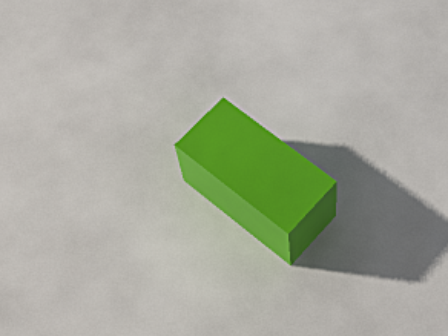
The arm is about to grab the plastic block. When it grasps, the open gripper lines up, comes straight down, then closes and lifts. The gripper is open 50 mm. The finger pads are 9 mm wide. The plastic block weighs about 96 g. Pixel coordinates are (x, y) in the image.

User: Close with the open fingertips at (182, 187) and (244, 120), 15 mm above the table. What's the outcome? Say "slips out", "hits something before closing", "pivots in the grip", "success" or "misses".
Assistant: success
